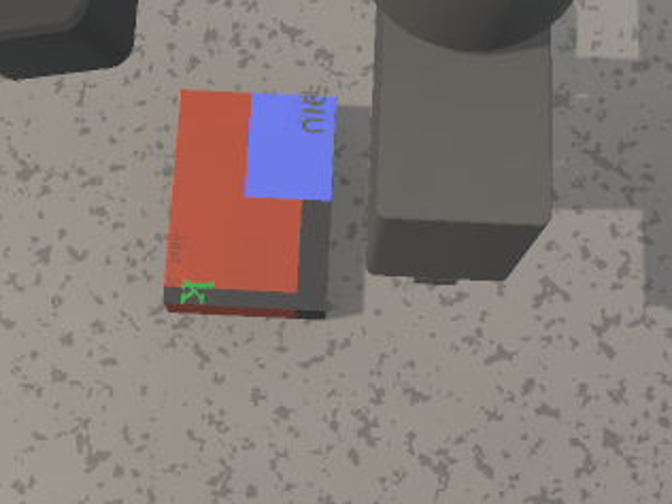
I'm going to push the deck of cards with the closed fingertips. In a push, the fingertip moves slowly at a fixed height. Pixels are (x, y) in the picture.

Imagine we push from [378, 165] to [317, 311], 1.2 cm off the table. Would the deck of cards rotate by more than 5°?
Yes.
